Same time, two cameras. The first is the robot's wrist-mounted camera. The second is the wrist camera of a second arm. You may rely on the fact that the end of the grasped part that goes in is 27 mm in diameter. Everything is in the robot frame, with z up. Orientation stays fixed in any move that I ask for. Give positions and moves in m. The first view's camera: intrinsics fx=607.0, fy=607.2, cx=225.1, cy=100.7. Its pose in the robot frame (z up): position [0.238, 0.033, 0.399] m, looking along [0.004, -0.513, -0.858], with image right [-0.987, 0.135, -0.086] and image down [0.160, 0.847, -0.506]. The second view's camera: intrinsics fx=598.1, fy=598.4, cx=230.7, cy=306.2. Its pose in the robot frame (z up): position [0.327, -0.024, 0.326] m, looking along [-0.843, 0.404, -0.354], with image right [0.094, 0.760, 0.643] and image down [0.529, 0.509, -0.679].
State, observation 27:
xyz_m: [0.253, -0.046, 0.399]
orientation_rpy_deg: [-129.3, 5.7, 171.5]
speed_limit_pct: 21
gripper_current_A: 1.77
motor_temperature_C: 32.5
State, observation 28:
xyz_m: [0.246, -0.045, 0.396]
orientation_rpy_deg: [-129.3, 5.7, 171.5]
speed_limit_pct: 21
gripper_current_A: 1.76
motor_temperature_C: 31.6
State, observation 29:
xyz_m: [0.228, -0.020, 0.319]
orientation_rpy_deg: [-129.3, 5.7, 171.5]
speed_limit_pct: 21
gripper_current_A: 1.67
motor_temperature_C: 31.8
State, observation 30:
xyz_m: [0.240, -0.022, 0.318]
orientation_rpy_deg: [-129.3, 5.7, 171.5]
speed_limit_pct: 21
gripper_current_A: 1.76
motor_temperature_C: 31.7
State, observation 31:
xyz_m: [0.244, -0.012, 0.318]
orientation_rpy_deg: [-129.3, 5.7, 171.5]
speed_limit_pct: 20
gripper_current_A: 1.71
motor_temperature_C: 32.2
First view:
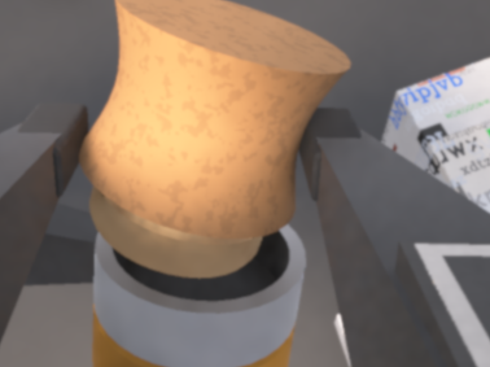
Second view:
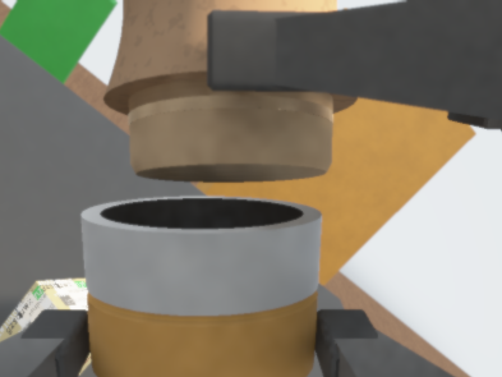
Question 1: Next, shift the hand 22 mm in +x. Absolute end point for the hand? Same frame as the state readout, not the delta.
[0.266, -0.012, 0.318]
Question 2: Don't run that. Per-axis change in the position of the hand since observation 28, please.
[-0.002, 0.033, -0.078]
